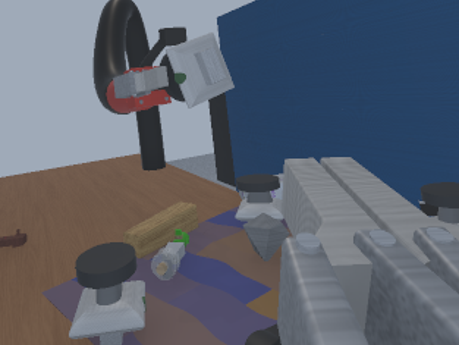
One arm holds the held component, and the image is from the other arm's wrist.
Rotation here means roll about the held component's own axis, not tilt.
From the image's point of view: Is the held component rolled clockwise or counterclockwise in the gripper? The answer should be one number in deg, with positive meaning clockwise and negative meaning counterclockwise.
-15
